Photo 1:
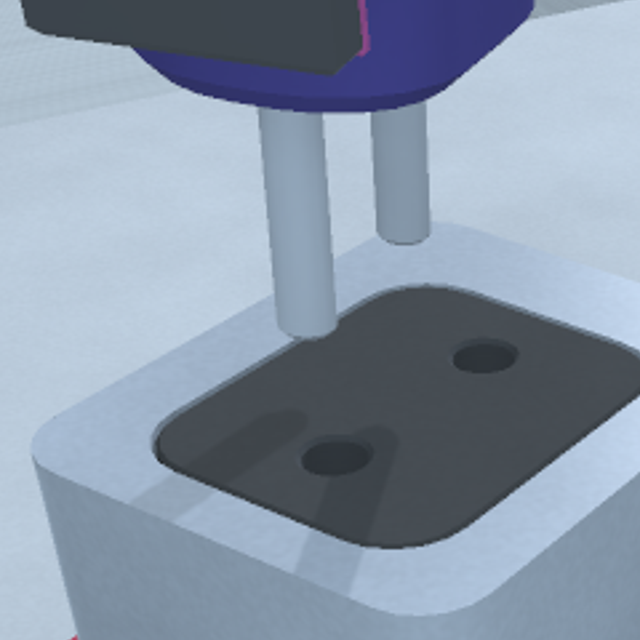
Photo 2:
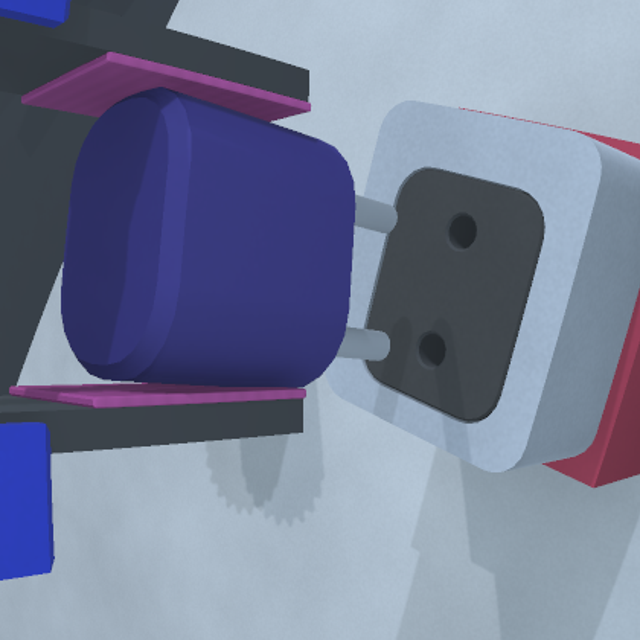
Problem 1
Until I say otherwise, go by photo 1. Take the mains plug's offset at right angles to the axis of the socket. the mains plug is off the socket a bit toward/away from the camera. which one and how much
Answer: away, 2.6 mm

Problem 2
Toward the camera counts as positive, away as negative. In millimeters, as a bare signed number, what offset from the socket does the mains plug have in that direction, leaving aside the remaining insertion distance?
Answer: -2.6

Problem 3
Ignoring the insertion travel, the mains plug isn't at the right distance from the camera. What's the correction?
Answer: Bring it closer to the camera.

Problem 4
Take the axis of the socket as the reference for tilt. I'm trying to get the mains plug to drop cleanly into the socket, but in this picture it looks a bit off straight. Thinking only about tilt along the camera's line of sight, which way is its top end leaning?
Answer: Away from the camera

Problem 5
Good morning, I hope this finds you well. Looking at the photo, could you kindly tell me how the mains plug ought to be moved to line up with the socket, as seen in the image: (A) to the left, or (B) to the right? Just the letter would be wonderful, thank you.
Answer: B

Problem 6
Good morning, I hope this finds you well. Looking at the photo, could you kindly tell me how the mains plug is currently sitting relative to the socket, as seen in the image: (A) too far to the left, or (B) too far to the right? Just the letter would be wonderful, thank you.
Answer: A

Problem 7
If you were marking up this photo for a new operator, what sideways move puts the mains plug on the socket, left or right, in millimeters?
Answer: Right, 3.2 mm

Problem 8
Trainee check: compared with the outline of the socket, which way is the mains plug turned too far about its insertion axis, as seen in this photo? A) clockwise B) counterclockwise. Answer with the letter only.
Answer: B

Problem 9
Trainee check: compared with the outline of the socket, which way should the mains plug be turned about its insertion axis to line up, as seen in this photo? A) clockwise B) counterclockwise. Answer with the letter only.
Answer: A

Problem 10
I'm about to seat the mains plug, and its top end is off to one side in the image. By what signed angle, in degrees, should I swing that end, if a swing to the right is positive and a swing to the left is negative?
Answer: -3°

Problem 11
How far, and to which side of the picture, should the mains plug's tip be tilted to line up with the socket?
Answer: 3° to the right
